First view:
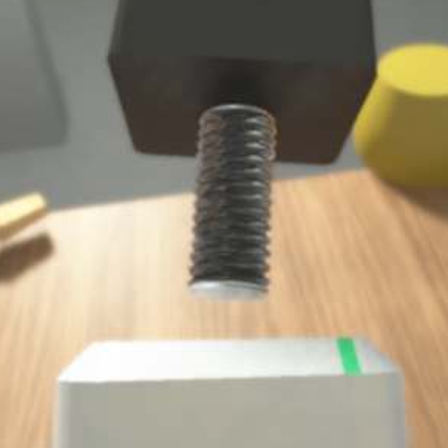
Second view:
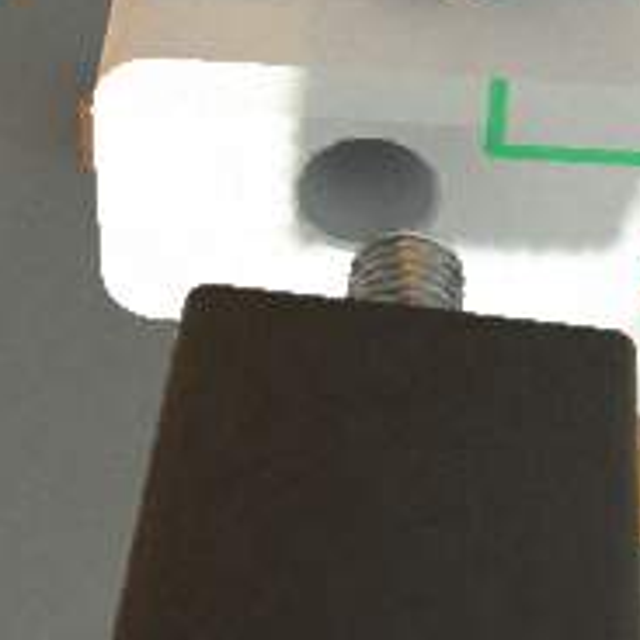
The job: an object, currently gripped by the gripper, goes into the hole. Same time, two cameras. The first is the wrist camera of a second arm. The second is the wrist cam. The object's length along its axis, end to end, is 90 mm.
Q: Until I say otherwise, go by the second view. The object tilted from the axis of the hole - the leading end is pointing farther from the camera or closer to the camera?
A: Farther

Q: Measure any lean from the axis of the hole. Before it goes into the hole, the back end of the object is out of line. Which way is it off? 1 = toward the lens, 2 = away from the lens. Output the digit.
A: 1

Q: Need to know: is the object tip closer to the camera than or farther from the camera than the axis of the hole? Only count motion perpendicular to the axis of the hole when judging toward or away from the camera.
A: Farther

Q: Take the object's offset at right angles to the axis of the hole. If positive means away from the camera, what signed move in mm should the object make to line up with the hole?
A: -3.1 mm

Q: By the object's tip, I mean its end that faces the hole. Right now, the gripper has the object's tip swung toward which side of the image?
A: Right

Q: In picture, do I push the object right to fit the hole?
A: No
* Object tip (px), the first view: x=228, y=293
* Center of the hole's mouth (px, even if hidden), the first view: x=258, y=341
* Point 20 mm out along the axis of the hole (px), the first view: x=251, y=141
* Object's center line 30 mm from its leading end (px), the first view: x=243, y=19
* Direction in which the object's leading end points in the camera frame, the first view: [-0.06, 0.93, -0.37]
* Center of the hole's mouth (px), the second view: x=365, y=197
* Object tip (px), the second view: x=406, y=273
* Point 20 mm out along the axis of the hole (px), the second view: x=369, y=420
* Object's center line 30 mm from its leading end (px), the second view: x=374, y=631
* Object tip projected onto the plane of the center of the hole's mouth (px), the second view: x=405, y=230
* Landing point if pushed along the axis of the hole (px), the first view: x=229, y=341

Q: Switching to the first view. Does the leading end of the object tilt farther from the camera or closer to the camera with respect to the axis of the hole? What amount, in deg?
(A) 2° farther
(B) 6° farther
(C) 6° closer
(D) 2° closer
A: C

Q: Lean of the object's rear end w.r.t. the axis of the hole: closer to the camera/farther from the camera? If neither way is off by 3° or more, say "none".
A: Farther
